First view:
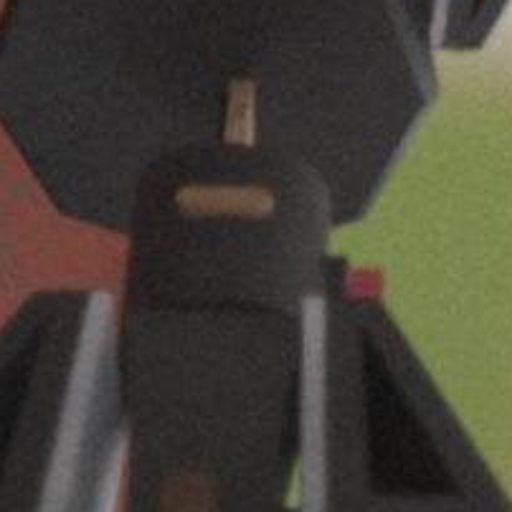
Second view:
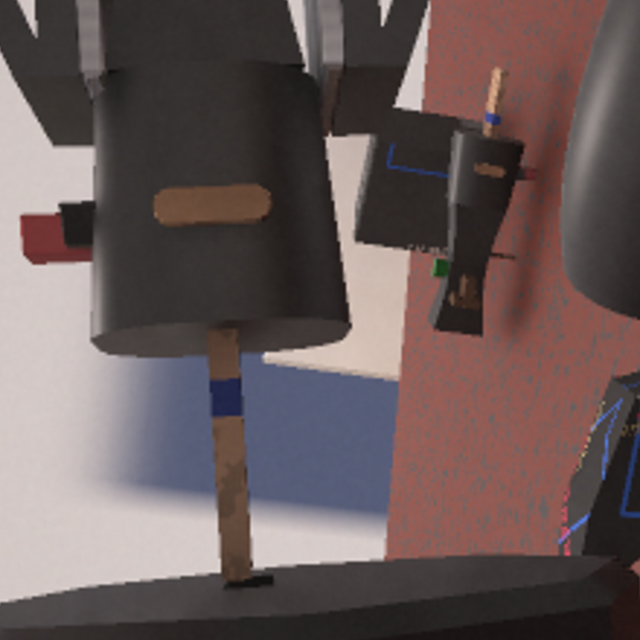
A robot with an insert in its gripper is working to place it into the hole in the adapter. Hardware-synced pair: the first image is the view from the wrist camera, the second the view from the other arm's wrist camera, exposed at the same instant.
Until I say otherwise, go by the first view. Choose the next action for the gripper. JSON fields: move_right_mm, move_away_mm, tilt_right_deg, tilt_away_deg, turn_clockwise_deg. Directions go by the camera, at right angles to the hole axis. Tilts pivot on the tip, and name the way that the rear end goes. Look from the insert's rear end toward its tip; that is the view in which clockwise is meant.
{"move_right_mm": -0.4, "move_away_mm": 3.0, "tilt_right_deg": 0, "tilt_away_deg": 0, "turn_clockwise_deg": 0}
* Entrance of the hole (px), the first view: [236, 144]
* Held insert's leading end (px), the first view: [242, 122]
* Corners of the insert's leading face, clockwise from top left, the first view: [232, 79], [251, 80], [252, 162], [234, 162]
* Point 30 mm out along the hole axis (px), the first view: [210, 410]
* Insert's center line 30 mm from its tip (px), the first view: [216, 388]
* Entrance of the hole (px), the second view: [249, 581]
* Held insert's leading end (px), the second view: [238, 575]
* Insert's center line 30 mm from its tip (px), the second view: [208, 89]
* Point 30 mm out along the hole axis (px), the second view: [218, 113]
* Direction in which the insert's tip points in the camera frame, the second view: [0.07, 1.00, -0.06]
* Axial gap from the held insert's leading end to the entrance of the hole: 1 mm
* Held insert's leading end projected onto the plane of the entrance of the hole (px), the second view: [239, 585]
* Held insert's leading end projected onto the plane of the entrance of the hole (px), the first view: [243, 118]
